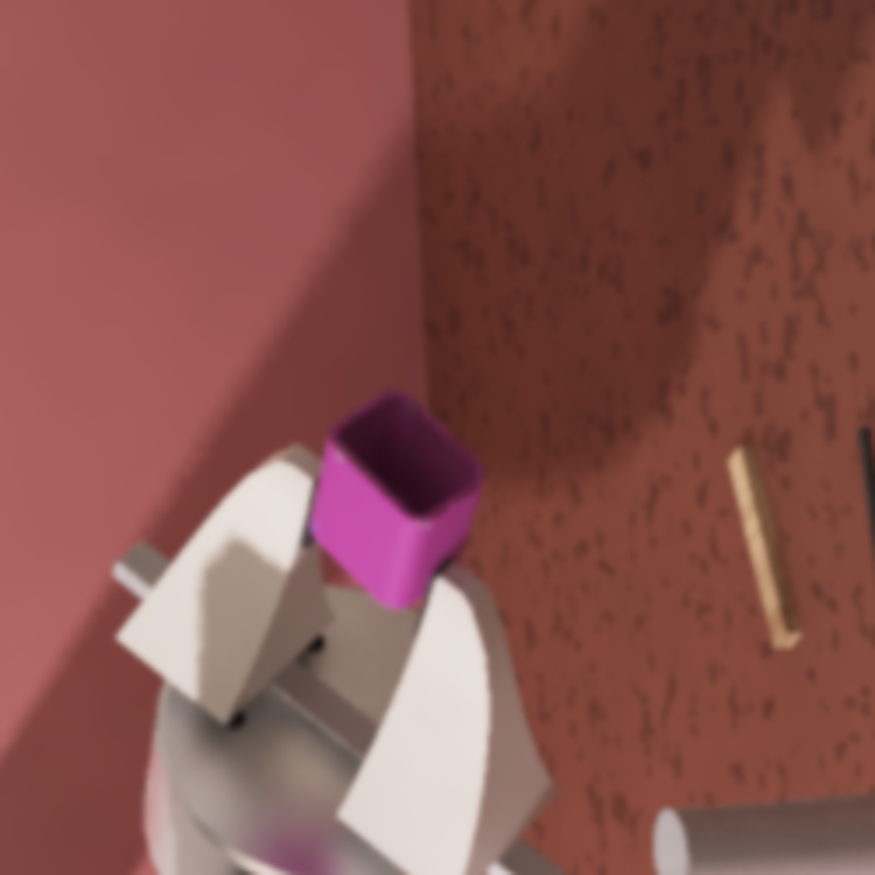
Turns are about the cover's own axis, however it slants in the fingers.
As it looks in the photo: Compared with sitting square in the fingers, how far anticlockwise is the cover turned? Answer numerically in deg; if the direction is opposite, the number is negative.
-8

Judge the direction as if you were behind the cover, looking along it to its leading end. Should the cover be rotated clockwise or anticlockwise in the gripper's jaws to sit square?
Clockwise

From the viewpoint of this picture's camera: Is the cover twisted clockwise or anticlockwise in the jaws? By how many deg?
8° clockwise

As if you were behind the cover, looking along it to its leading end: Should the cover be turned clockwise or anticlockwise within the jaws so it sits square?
Clockwise

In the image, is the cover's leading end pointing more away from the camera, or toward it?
Toward
